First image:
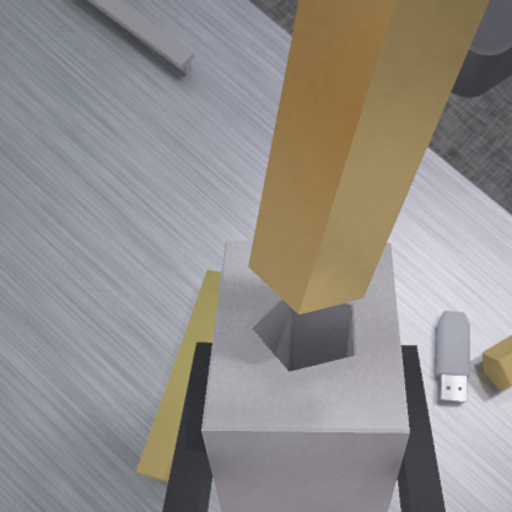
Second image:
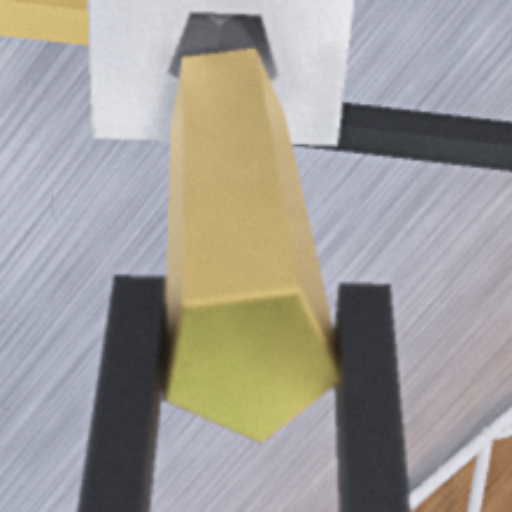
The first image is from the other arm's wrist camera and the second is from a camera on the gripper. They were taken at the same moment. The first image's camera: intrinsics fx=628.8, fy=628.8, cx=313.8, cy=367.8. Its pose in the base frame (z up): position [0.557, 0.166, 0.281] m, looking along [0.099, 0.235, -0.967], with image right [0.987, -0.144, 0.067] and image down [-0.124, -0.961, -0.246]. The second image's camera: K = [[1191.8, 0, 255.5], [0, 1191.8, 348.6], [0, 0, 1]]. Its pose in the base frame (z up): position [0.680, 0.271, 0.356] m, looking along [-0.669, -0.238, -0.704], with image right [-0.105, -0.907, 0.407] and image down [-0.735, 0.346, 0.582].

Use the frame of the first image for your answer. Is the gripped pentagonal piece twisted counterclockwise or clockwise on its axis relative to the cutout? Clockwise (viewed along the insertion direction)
Counterclockwise
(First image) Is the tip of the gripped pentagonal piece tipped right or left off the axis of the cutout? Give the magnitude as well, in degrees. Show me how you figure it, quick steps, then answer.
Tip at (308, 271)
30 mm back along its center line: (353, 124)
If it were straight, that would be at (310, 119)
The difference has a component of 42.3 px right
At about 7.07 px/mm, that's 42.3 / 7.07 = 6.0 mm
Its rear end leans asin(6.0 / 30) = 12° that way, so its tip points left
Answer: Left, 12°
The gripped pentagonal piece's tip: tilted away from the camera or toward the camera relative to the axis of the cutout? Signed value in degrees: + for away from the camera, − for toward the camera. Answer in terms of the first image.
0
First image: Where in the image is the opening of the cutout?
(307, 327)
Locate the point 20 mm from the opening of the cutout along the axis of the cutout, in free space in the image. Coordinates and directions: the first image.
(308, 253)
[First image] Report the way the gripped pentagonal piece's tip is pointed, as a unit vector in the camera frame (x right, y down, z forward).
[-0.22, 0.57, 0.79]
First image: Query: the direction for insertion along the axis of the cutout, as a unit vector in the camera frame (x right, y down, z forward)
[-0.02, 0.59, 0.81]
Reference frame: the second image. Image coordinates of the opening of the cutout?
(223, 58)
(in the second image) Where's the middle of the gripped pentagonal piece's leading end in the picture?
(225, 100)
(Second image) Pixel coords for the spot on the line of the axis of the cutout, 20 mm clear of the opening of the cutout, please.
(225, 112)
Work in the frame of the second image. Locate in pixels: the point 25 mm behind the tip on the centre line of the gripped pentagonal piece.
(229, 149)
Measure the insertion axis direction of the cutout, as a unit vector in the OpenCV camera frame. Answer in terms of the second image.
[-0.03, -0.66, 0.75]
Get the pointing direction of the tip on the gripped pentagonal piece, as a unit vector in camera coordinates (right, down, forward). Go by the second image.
[-0.05, -0.50, 0.86]
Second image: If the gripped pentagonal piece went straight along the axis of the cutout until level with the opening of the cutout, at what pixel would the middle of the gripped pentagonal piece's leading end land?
(223, 58)
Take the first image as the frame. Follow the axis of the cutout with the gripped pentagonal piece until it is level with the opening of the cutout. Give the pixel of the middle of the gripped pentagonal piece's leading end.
(307, 327)
